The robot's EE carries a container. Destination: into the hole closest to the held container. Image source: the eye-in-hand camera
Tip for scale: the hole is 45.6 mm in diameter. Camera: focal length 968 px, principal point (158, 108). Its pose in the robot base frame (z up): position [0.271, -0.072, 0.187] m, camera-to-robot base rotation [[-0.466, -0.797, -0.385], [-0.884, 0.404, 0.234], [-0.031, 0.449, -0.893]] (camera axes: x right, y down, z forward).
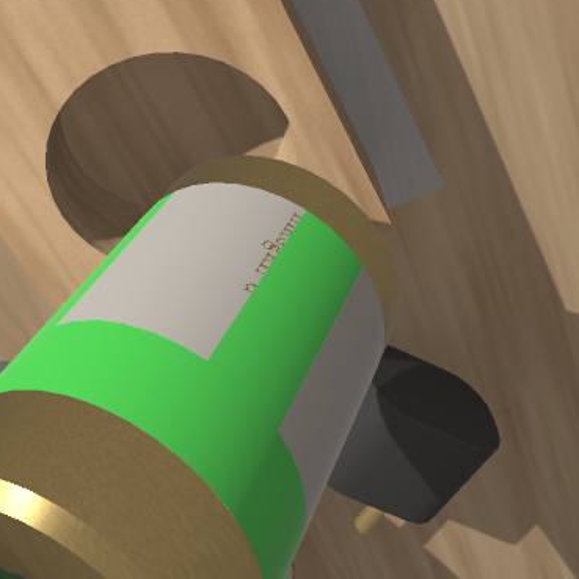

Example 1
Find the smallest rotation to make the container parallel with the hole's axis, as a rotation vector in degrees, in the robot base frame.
[23, -10, 0]

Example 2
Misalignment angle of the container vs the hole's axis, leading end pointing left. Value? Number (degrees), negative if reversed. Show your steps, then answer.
Leading end at (274, 263)
50 mm back along its center line: (131, 482)
If it were straight, that would be at (306, 510)
The difference has a component of 173.8 px left
At about 8.13 px/mm, that's 173.8 / 8.13 = 21.4 mm
Its tail end leans asin(21.4 / 50) = 25° that way, so its leading end points right
Final answer: -25

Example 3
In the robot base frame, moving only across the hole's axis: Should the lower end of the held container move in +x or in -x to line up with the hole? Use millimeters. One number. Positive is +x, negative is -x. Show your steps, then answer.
Move right ≈ -17.0 mm, along [-0.40, -0.92, 0.00]
Move away from the camera ≈ -8.8 mm, along [-0.92, 0.40, 0.00]
x: -17.0 × -0.4 + -8.8 × -0.92 = 14.9 mm
Final answer: 14.9

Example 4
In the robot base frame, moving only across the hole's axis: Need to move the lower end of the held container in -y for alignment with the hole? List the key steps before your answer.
Move right ≈ -17.0 mm, along [-0.40, -0.92, 0.00]
Move away from the camera ≈ -8.8 mm, along [-0.92, 0.40, 0.00]
y: -17.0 × -0.92 + -8.8 × 0.4 = 12.1 mm
Final answer: no

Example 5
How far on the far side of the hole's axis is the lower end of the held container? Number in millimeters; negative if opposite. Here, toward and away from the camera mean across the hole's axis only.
8.8

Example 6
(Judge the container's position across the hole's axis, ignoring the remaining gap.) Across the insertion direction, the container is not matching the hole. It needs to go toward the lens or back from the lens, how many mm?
Toward the lens, 8.8 mm.

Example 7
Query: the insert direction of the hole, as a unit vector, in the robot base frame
[0.00, 0.00, -1.00]

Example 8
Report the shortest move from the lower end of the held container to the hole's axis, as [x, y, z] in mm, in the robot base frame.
[14.9, 12.0, 0.0]

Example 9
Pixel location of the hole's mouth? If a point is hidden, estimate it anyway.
(171, 168)

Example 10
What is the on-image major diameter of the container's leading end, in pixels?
237 px

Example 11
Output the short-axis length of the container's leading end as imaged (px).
176 px

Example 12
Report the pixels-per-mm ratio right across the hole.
5.6

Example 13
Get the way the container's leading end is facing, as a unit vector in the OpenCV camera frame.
[0.45, -0.43, 0.78]

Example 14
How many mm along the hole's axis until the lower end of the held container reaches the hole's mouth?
17.9 mm

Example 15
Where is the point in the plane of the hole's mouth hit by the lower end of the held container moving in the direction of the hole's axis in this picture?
(267, 205)

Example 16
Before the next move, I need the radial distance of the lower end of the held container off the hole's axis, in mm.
19.1 mm
